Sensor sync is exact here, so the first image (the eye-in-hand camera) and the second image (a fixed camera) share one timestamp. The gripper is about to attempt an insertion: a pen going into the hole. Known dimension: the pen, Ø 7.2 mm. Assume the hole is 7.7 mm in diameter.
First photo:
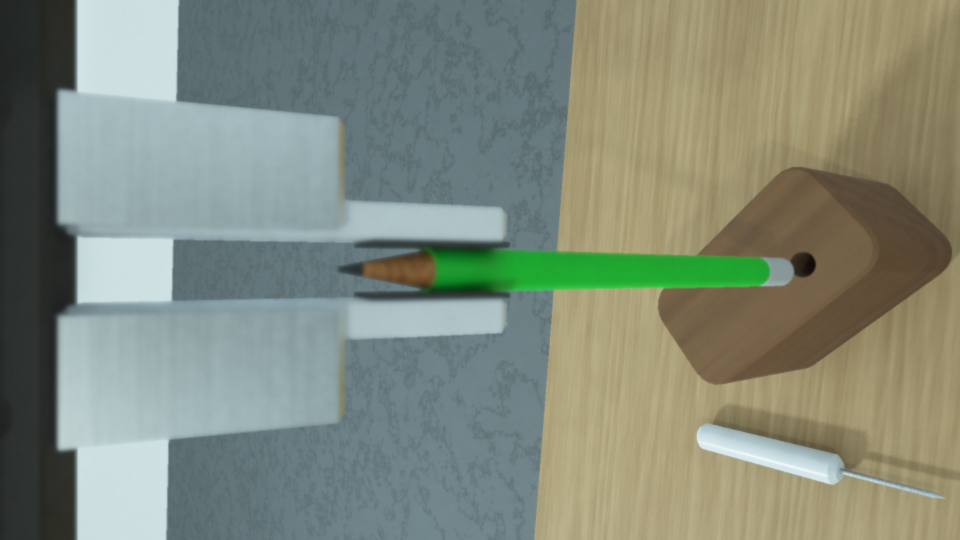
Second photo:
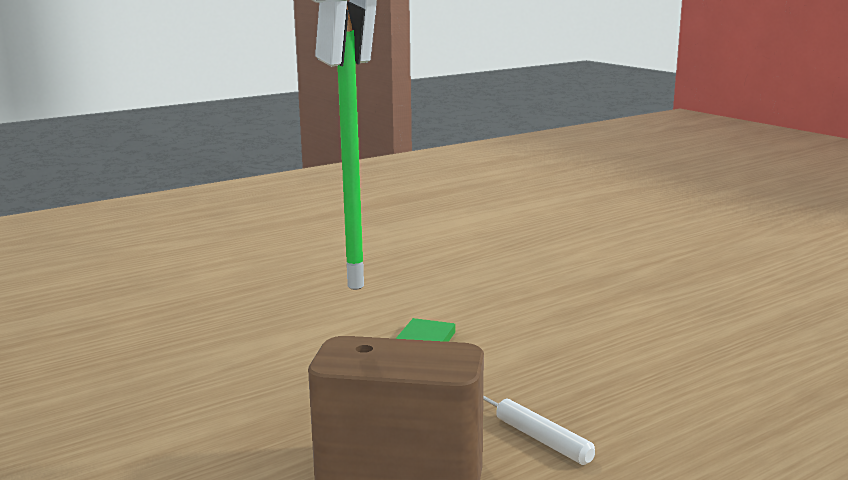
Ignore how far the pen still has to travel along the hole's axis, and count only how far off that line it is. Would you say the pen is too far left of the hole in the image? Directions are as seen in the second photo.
Yes
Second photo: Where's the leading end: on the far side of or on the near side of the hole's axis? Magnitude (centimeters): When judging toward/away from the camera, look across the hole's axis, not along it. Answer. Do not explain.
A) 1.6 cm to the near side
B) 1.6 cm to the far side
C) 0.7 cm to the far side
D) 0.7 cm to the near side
C
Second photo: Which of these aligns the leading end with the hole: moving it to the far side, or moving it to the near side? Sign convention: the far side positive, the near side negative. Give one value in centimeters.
-0.7
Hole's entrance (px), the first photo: [802, 264]
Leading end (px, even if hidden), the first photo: [782, 271]
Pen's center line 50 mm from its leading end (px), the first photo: [661, 271]
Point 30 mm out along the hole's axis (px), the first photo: [746, 264]
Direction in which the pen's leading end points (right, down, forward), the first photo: [0.80, 0.00, 0.60]
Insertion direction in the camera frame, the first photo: [0.80, 0.00, 0.59]
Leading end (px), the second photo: [355, 287]
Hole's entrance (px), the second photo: [364, 348]
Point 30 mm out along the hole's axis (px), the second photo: [361, 284]
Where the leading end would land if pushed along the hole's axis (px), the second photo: [357, 341]
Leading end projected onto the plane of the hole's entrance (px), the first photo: [828, 271]
